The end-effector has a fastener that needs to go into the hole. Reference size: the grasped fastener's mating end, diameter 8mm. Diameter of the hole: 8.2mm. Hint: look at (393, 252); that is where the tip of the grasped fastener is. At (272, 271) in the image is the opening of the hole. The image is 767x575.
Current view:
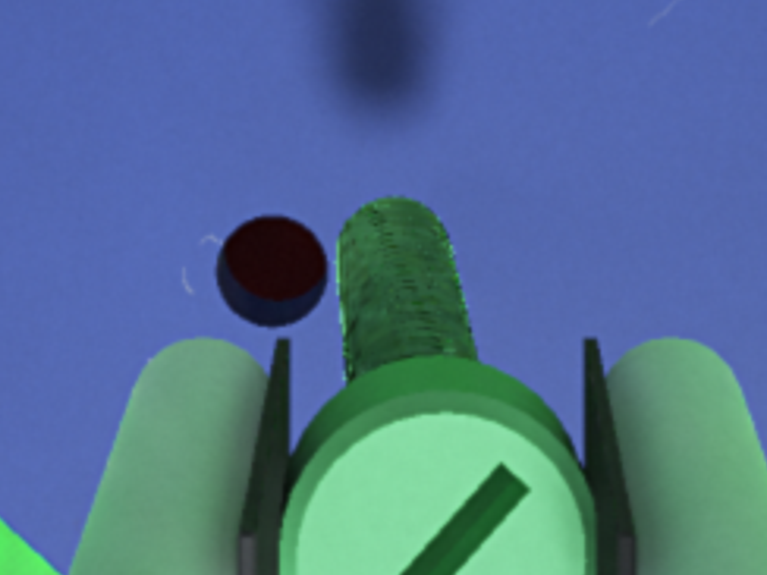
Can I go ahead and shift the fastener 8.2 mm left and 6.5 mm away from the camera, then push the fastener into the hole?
Not yet. Swing the fastener's tail end 3.7° left, pivoting on its tip. Then make that move, and slide it straight in.
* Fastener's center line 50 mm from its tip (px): (440, 554)
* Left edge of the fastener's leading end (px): (337, 243)
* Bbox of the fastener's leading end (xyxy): [337, 195, 449, 308]
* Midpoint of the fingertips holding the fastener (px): (436, 462)
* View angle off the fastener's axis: 16.1°
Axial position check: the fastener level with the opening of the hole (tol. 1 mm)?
No
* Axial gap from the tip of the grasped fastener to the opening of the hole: 12.2 mm
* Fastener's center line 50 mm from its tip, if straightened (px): (367, 572)
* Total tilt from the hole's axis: 4.0°
